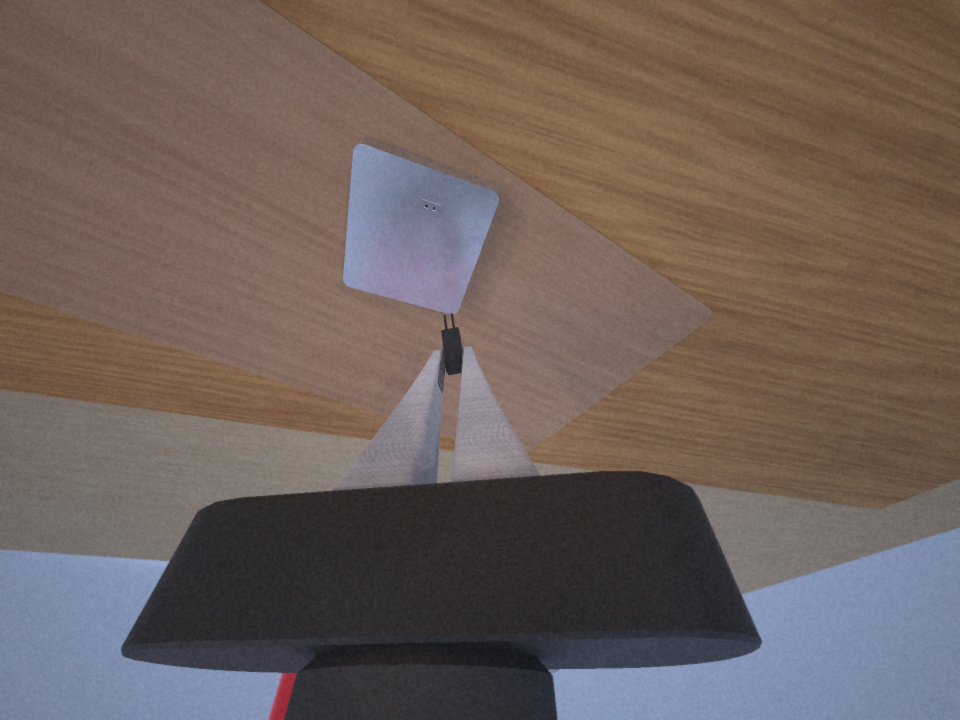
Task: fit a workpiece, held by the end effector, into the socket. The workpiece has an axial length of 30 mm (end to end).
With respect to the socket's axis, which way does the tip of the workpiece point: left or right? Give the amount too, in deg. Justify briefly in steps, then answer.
Tip at (448, 314)
30 mm back along its center line: (456, 371)
If it were straight, that would be at (443, 359)
The difference has a component of 16.0 px right
At about 2.37 px/mm, that's 16.0 / 2.37 = 6.8 mm
Its rear end leans asin(6.8 / 30) = 13° that way, so its tip points left
Answer: Left, 13°
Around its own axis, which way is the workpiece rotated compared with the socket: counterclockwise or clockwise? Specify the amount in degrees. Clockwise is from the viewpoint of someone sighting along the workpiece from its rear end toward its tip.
Counterclockwise, 28°
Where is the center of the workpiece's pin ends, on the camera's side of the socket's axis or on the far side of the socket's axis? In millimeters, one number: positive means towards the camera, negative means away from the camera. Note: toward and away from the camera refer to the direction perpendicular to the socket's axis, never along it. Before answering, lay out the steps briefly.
Tip at (448, 314), socket at (430, 207)
Gap along the axis ≈ 26.2 mm
Pushed straight in, it lands at (451, 283)
Its miss has a component of 69.4 px away from the camera
Scale that way ≈ 1.88 px/mm
Offset = 69.4 / 1.88 = 36.9 mm
Answer: -36.9
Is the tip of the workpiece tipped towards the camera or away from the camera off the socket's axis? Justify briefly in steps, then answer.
Tip at (448, 314)
30 mm back along its center line: (456, 371)
If it were straight, that would be at (443, 359)
The difference has a component of 12.7 px away from the camera
At about 1.64 px/mm, that's 12.7 / 1.64 = 7.7 mm
Its rear end leans asin(7.7 / 30) = 15° that way, so its tip points towards the camera
Answer: Towards
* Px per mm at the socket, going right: 2.3
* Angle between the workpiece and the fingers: 20°
